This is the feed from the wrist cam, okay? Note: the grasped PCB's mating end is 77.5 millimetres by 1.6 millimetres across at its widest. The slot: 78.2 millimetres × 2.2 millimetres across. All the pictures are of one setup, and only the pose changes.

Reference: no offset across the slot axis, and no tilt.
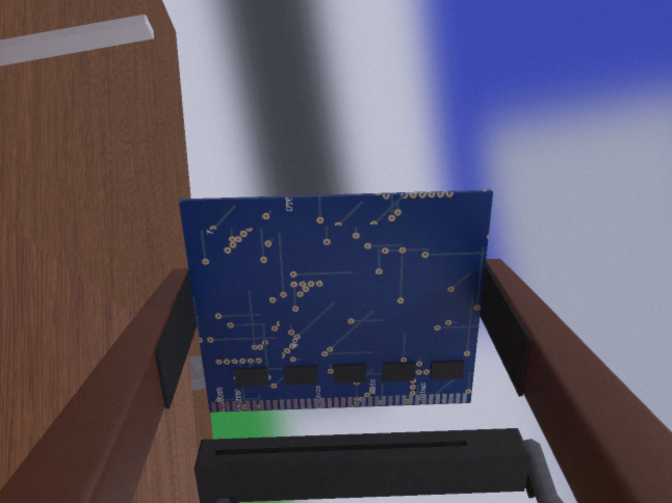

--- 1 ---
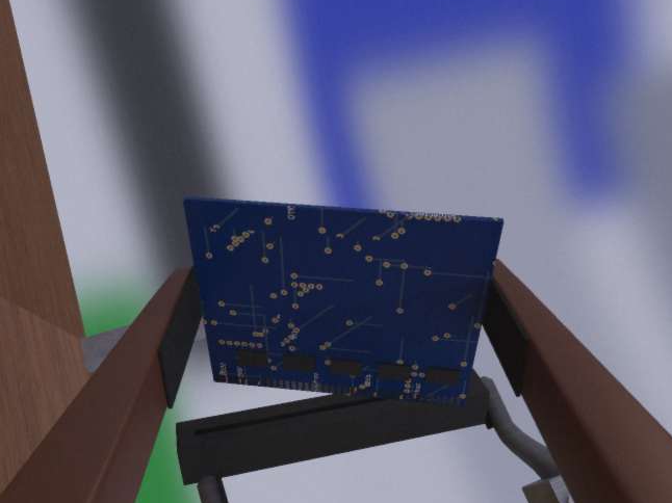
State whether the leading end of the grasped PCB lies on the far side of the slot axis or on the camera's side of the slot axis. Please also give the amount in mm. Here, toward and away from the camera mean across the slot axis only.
2.5 mm to the camera's side

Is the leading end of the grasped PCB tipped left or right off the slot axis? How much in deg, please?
1° left

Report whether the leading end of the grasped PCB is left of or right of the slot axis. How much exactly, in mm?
5.8 mm right

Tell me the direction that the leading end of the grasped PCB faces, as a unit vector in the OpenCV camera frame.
[-0.01, 0.79, 0.62]

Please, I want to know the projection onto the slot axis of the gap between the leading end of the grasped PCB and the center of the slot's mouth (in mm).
9.5

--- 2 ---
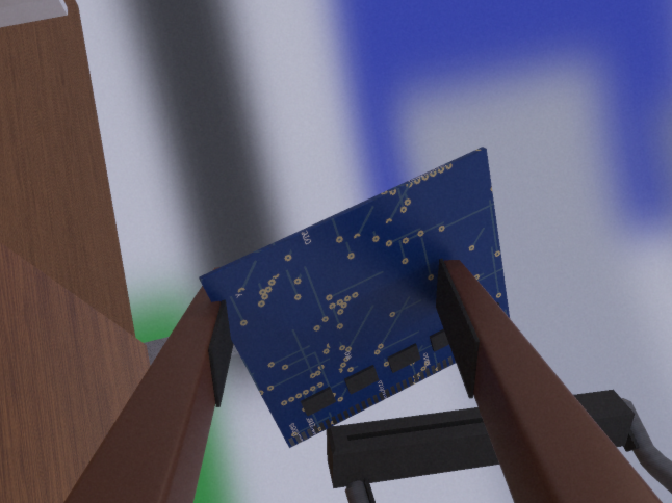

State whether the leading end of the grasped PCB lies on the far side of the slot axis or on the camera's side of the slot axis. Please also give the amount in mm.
7.9 mm to the camera's side

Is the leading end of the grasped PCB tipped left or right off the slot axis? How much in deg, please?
13° right

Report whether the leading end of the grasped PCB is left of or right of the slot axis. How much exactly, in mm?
20.2 mm left

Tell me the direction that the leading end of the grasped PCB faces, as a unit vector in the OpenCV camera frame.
[0.27, 0.76, 0.59]

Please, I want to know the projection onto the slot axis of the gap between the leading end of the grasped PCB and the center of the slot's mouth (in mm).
17.6

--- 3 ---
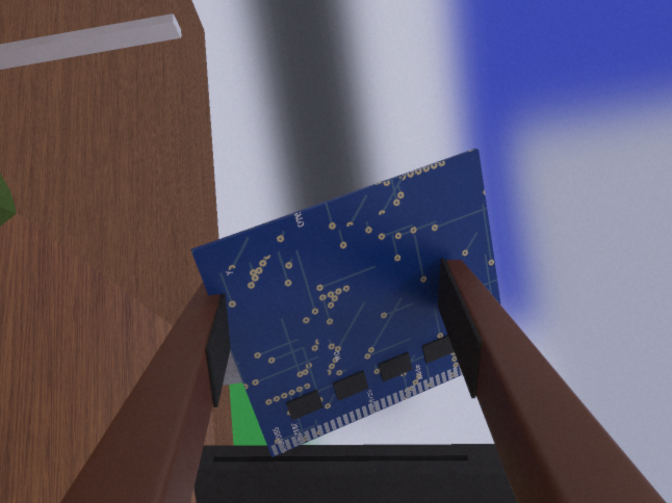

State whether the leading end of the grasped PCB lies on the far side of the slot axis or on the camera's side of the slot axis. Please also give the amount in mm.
3.8 mm to the far side

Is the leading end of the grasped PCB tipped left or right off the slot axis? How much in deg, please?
13° right

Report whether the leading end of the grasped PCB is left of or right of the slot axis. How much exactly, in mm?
16.1 mm right

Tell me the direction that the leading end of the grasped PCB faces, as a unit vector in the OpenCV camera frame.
[0.24, 0.87, 0.44]

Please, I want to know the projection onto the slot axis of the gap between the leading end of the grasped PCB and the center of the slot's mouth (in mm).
18.8

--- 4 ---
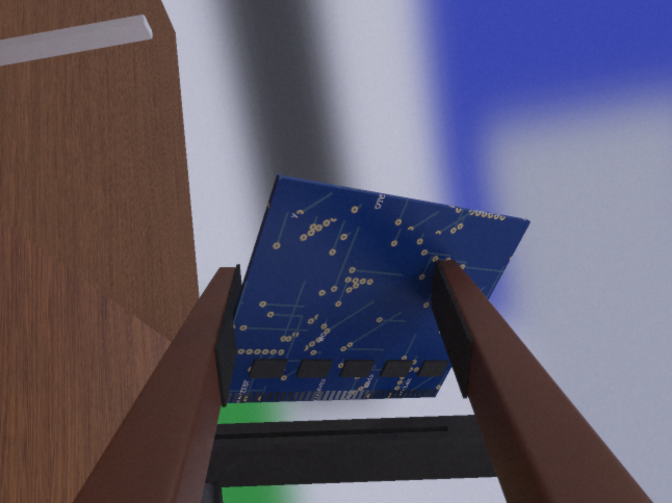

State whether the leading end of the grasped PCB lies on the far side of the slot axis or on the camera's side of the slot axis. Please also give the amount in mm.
2.0 mm to the camera's side

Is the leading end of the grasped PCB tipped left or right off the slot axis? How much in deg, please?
20° left

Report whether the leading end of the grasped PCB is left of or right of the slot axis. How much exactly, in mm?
3.1 mm right

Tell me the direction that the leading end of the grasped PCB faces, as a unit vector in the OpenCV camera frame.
[-0.33, 0.83, 0.44]

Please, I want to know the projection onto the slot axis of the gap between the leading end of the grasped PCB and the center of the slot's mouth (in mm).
14.8

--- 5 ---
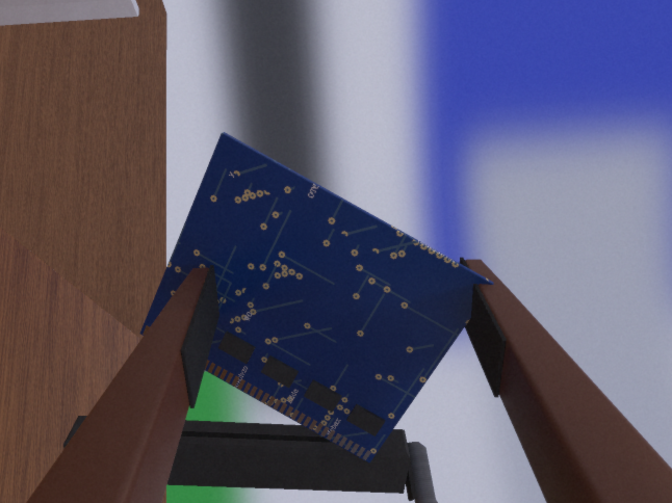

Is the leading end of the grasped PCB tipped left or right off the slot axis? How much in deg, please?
21° left

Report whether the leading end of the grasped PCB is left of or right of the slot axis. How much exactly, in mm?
10.0 mm right

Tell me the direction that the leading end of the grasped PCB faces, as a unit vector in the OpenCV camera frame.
[-0.44, 0.80, 0.41]

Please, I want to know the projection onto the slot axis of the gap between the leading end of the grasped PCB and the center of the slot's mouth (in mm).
14.2

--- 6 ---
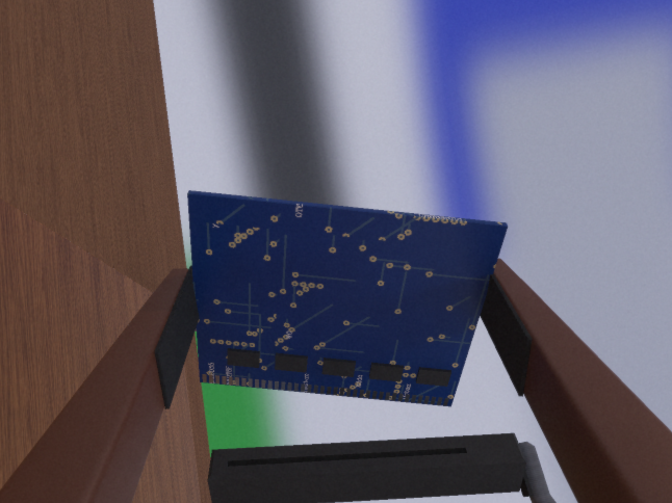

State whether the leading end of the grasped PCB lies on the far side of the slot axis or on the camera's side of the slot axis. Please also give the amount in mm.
3.8 mm to the far side

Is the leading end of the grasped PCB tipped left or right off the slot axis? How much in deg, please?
6° left

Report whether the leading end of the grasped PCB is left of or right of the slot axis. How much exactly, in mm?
6.5 mm left

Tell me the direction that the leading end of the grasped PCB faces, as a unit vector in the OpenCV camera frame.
[-0.09, 0.79, 0.60]

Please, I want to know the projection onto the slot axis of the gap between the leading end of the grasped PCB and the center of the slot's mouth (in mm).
24.8

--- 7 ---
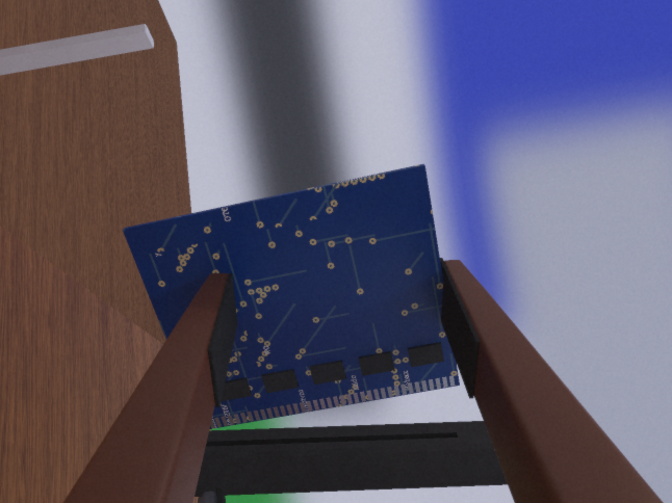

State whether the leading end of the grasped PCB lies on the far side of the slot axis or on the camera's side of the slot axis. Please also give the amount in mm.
0.0 mm

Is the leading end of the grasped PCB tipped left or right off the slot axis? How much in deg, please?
11° right

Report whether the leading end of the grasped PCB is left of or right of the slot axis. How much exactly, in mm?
0.1 mm right

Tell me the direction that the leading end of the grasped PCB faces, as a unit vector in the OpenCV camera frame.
[0.22, 0.88, 0.42]

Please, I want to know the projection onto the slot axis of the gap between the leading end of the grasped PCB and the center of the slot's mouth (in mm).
12.2
